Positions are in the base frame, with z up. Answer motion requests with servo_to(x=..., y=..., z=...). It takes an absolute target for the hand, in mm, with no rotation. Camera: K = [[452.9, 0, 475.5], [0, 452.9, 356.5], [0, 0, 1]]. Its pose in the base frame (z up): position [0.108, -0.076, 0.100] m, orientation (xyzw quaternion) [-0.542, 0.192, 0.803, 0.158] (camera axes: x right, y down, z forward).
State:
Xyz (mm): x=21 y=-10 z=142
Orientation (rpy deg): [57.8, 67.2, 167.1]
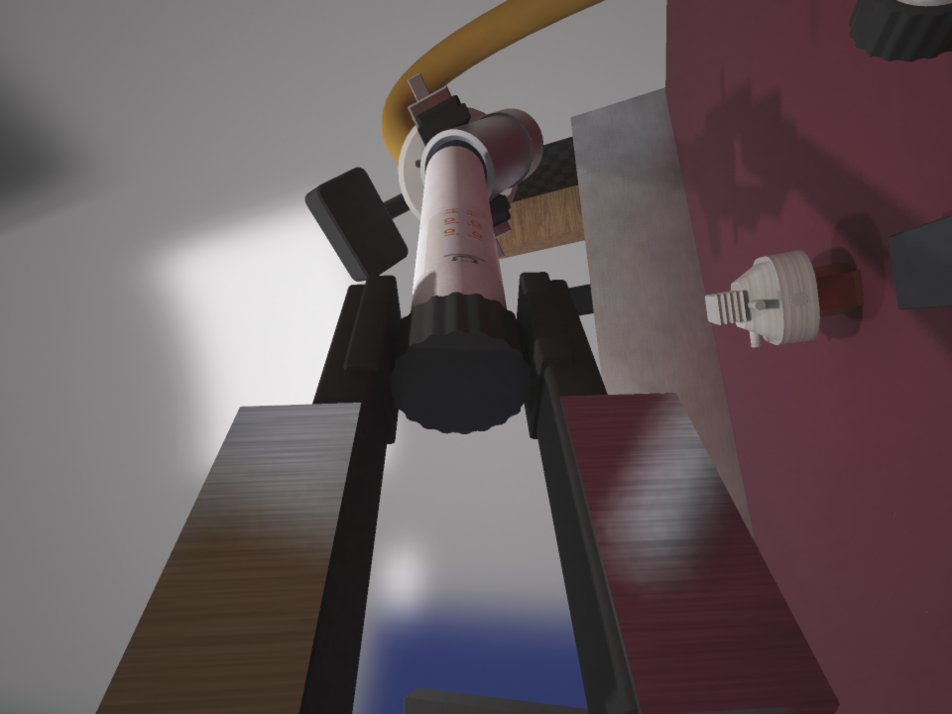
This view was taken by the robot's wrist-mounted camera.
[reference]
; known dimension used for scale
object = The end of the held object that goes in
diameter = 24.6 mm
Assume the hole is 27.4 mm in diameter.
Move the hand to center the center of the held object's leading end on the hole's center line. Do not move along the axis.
servo_to(x=20, y=-10, z=146)
